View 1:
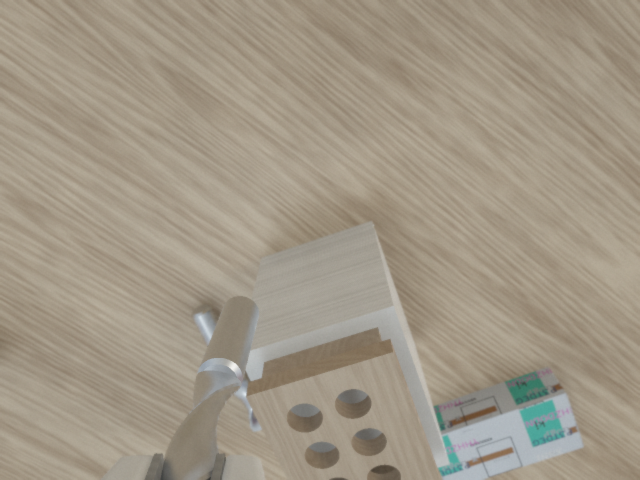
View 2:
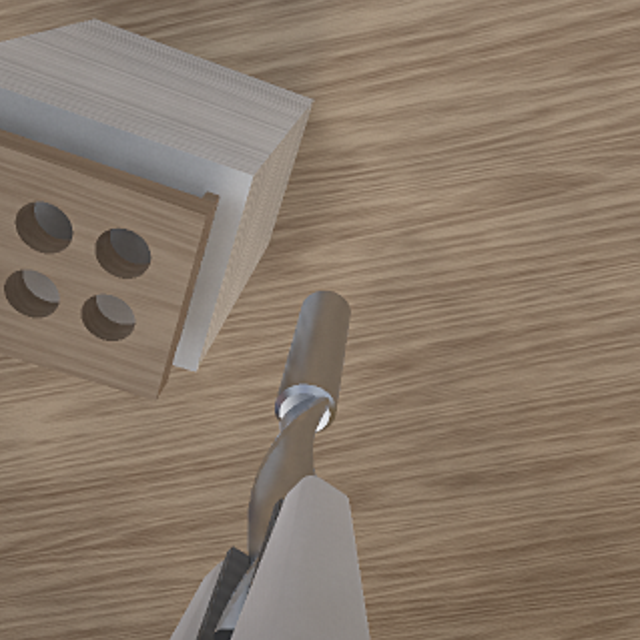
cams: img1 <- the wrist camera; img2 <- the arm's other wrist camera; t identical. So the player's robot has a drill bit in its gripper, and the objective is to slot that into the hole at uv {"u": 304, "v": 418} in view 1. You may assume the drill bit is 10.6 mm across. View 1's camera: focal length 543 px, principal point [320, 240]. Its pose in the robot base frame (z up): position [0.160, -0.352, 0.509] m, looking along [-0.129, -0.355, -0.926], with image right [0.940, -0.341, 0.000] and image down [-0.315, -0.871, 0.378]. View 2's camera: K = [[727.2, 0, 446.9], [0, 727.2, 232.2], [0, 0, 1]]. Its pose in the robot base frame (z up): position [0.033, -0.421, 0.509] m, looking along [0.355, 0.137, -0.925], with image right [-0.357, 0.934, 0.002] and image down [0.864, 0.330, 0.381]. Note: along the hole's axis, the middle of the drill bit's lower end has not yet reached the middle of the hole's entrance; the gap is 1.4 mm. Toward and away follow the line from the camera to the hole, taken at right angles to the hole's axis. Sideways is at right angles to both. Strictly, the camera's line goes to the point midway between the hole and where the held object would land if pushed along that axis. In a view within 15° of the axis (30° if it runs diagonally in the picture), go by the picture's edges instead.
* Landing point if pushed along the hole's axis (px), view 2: [327, 306]
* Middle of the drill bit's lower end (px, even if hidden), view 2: [326, 309]
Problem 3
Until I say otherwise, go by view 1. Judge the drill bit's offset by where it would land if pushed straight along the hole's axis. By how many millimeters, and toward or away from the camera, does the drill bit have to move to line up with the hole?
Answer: 37.2 mm away from the camera.
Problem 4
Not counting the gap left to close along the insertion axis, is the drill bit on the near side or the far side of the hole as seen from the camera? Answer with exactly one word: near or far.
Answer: near
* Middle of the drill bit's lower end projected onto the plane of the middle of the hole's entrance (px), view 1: [242, 308]
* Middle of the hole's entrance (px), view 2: [123, 253]
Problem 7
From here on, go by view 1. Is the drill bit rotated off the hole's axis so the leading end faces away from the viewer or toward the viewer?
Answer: Away
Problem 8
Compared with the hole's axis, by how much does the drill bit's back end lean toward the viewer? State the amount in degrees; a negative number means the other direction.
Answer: 3
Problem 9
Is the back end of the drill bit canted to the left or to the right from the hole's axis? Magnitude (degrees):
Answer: 1° left
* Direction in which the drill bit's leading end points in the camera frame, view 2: [-0.05, -0.41, 0.91]
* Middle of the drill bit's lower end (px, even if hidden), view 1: [241, 310]
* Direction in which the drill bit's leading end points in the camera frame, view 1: [0.01, -0.33, 0.94]
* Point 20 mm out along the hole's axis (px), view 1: [303, 465]
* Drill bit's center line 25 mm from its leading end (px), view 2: [312, 378]
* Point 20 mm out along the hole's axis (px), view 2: [78, 298]
